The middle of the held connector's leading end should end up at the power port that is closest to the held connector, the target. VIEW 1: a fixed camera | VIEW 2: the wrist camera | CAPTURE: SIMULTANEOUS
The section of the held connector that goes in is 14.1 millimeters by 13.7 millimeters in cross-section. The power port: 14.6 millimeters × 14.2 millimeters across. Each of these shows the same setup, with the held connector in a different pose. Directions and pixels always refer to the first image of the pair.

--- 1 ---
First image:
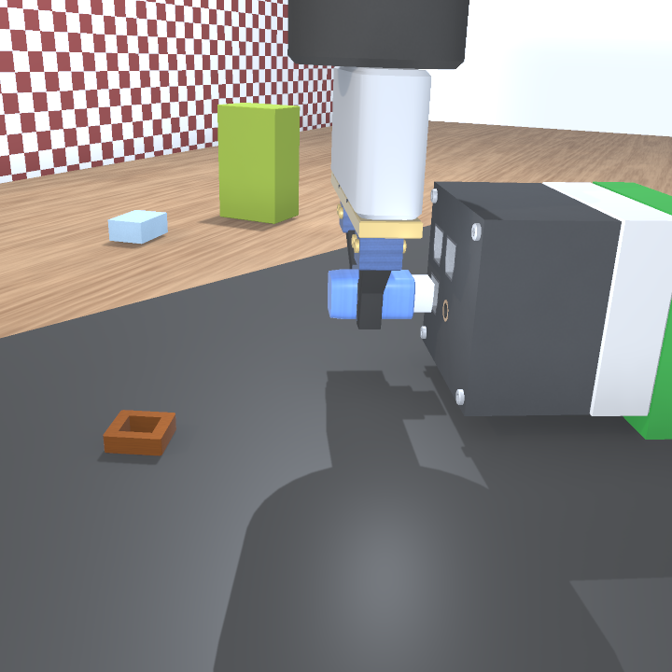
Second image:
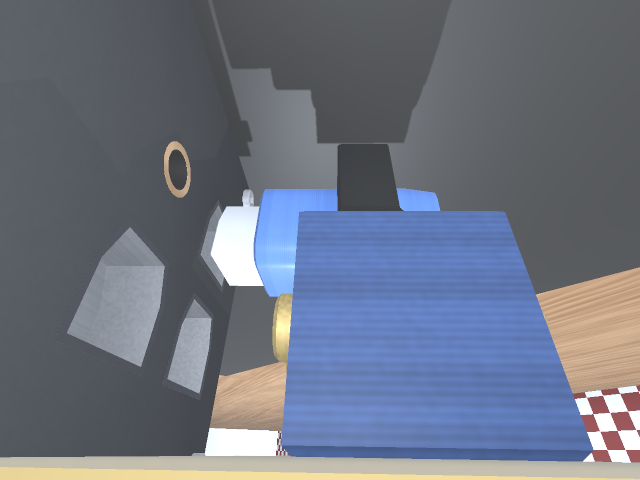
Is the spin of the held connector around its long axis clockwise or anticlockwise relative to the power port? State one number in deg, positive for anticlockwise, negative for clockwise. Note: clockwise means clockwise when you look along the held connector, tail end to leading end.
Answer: 0.0
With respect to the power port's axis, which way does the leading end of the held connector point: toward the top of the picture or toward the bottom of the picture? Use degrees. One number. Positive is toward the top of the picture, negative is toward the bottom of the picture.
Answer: 0.0
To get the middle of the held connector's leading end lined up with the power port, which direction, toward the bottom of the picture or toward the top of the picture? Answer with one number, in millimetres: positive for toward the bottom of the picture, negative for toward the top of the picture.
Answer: 0.0
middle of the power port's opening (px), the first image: [434, 294]
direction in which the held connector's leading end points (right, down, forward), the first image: [1.00, 0.00, 0.10]

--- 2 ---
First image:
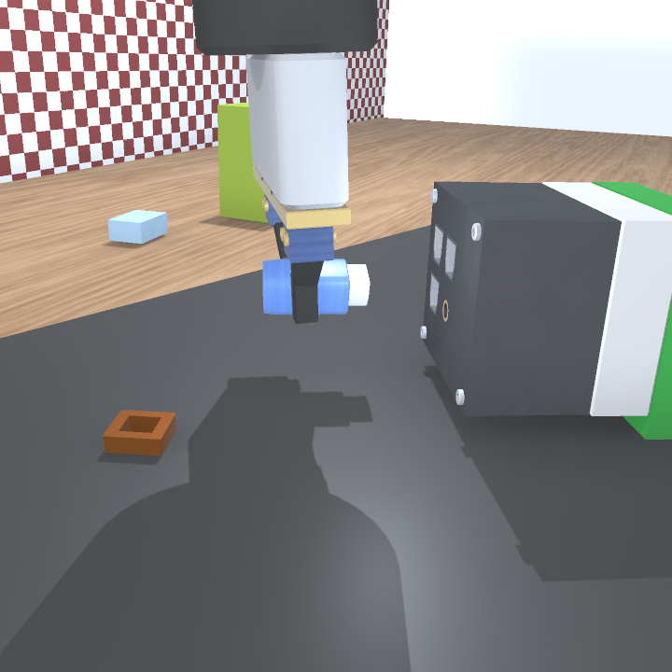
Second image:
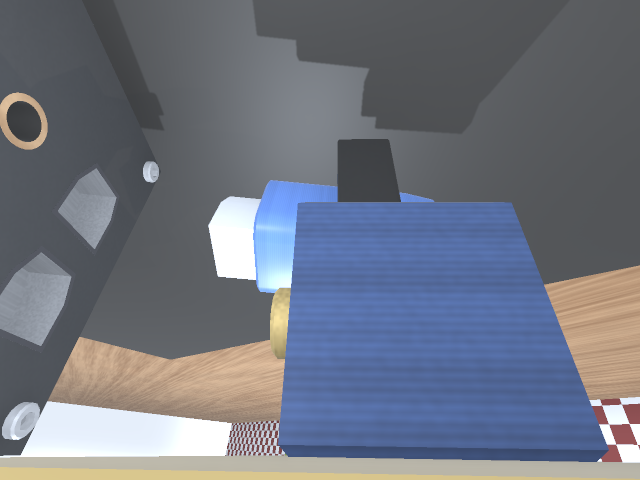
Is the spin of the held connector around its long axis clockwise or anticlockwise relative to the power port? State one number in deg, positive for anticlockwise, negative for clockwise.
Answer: -16.9
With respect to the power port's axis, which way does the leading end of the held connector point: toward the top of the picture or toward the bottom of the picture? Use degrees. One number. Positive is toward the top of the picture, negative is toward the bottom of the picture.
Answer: 0.6
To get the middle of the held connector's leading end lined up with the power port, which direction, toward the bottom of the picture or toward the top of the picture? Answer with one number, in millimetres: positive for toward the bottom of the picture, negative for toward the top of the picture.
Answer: 3.4
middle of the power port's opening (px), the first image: [434, 294]
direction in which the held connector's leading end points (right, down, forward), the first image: [0.99, -0.01, 0.11]

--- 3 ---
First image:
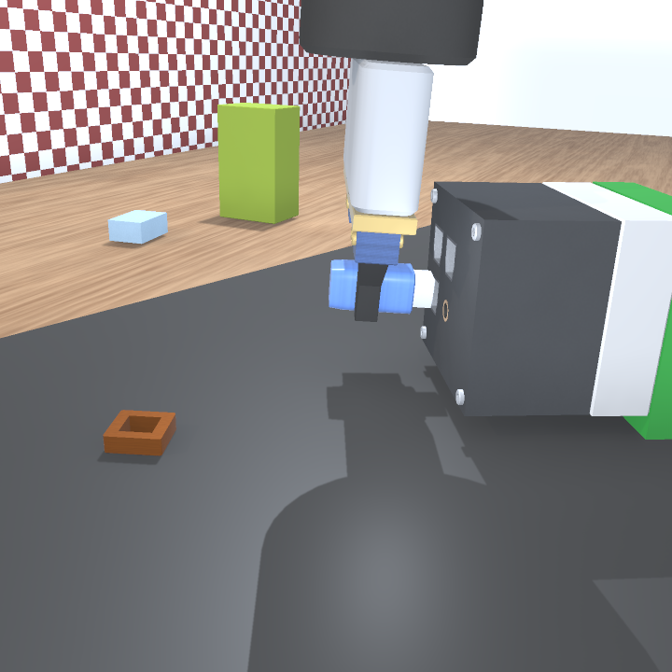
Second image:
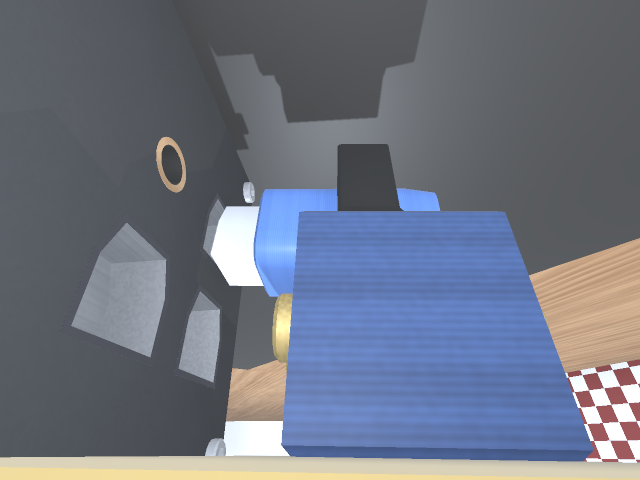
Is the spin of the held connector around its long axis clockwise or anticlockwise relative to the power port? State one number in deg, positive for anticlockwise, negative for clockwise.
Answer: -1.7
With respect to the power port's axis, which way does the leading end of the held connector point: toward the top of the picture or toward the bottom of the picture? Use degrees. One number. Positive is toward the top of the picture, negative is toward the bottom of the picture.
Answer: -3.5
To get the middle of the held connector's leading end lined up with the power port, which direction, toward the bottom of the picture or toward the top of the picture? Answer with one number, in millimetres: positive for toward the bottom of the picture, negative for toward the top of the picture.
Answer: 1.9
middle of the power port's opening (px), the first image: [434, 294]
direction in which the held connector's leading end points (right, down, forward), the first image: [1.00, 0.06, 0.04]
